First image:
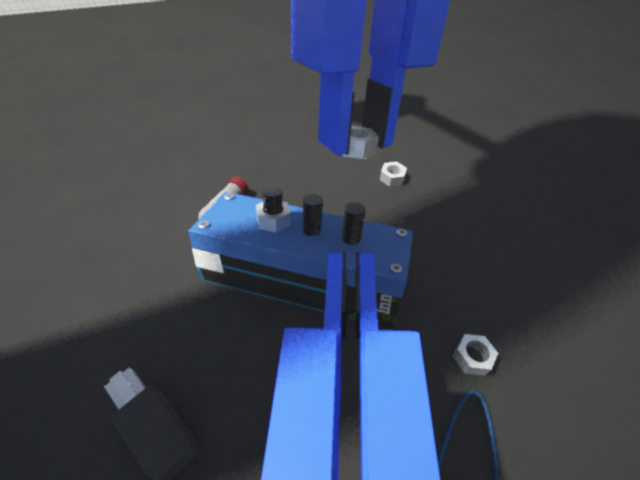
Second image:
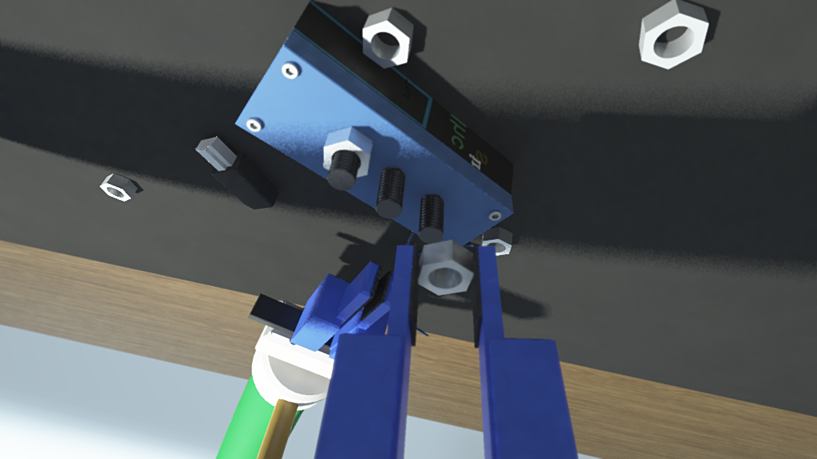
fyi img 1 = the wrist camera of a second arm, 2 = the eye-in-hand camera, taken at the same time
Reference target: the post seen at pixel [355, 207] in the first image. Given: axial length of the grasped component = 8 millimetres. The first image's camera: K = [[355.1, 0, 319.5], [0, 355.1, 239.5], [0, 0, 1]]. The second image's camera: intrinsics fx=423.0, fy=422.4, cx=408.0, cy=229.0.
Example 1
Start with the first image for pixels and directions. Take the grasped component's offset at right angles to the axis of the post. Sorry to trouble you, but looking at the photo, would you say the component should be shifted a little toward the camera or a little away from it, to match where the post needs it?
toward

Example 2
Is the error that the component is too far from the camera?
Yes

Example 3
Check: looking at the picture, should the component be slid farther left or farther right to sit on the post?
Farther right
